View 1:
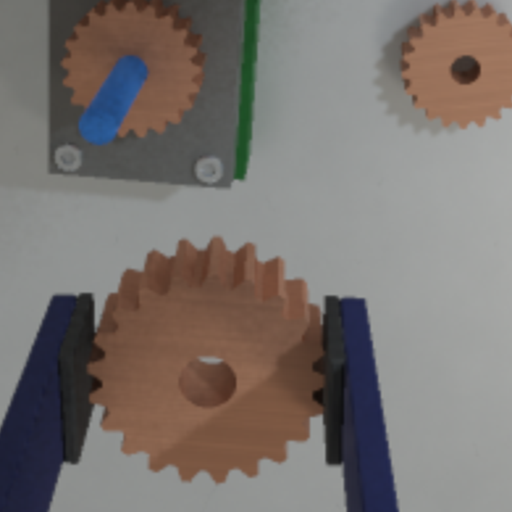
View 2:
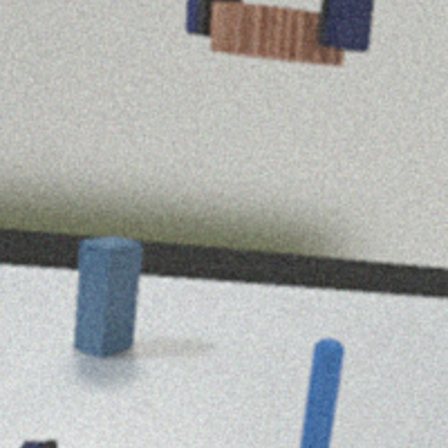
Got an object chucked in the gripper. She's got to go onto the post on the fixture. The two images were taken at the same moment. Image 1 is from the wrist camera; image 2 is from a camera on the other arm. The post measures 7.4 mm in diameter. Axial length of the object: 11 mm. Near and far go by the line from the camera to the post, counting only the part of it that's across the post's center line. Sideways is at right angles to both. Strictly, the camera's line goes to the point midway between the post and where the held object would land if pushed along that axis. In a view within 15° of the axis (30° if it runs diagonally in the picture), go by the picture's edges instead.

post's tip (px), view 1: [96, 129]
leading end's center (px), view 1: [212, 339]
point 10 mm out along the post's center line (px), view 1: [85, 148]
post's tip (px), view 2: [330, 341]
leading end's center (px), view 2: [277, 59]
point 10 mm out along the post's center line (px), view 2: [336, 300]
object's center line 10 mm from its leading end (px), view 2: [281, 15]
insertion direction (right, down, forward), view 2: [-0.16, 0.96, 0.24]
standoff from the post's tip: 61.6 mm
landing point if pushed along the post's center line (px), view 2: [247, 305]
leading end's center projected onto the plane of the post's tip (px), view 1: [246, 171]

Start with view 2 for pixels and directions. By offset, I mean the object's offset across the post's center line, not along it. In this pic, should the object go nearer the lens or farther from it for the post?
Nearer

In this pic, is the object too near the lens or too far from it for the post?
Too far

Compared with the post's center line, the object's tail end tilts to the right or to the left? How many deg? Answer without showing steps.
left, 3 degrees

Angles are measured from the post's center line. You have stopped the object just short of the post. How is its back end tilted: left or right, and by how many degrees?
Left, 3°

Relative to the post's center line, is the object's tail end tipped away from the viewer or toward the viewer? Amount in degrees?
away, 2 degrees
